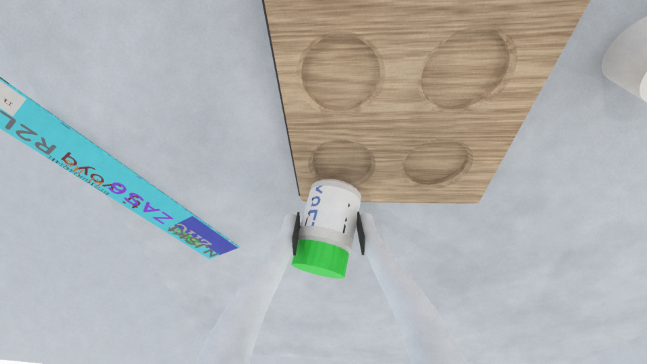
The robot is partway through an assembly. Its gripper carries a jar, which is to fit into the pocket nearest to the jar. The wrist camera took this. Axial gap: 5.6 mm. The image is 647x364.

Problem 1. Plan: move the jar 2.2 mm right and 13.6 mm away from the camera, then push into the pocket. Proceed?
Not yet. That move goes the wrong way. Tilt the jar's tail end 10° right and 17° toward the camera, pivoting on its leading end. Move the jar 2.2 mm right and 13.6 mm toward the camera. Then push it straight in.
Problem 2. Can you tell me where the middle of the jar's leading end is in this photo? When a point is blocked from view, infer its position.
(336, 189)
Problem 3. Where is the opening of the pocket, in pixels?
(341, 166)
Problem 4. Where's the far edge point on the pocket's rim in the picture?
(340, 186)
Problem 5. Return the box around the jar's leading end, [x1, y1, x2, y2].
[315, 178, 358, 199]
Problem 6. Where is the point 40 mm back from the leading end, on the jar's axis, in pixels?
(320, 257)
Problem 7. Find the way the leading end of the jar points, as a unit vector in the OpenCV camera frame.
[0.23, -0.88, 0.42]
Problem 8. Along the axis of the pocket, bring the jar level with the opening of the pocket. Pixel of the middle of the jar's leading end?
(337, 182)
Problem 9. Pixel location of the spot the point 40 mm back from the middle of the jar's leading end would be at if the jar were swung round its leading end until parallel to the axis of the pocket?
(334, 251)
